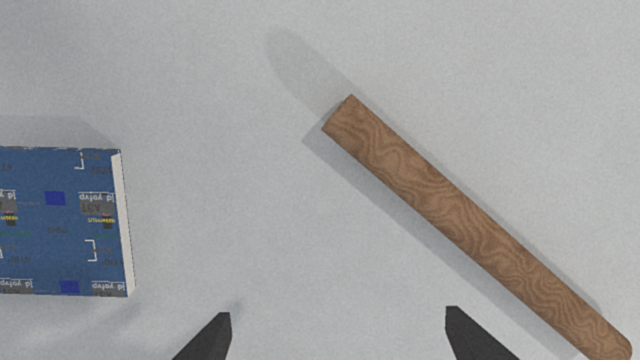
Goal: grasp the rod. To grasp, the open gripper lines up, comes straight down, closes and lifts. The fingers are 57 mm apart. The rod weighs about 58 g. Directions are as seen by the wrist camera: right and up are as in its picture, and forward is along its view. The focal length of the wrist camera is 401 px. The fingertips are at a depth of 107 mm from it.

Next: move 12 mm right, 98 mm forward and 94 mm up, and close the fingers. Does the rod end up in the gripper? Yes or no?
No

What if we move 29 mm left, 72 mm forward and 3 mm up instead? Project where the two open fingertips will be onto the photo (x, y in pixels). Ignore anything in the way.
(202, 258) and (328, 254)

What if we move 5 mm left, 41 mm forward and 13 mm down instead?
(241, 318) and (395, 314)

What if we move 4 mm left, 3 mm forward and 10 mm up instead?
(218, 282) and (426, 276)

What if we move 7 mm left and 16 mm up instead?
(203, 264) and (417, 257)
